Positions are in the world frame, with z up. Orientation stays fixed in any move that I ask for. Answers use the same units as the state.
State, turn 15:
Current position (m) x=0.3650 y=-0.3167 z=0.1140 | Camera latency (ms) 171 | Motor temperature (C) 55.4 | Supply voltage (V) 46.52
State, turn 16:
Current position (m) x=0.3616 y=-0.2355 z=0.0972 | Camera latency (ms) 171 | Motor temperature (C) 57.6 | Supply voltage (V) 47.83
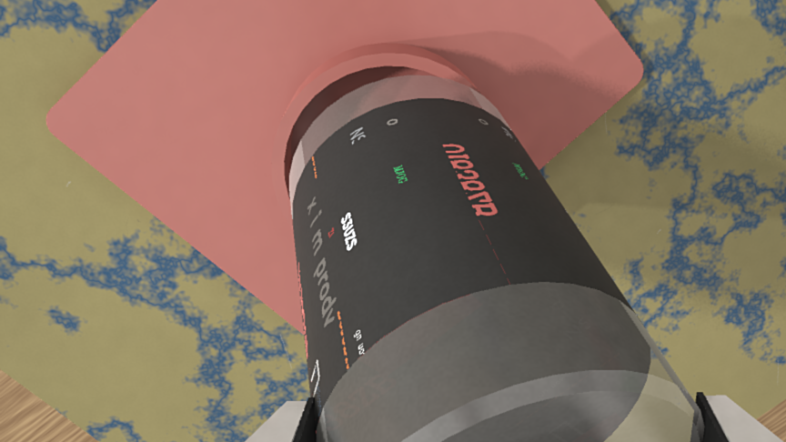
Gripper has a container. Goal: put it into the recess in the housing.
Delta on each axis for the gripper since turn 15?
x=-0.0034 y=0.0812 z=-0.0168

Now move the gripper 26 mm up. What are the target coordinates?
x=0.3616 y=-0.2355 z=0.1232
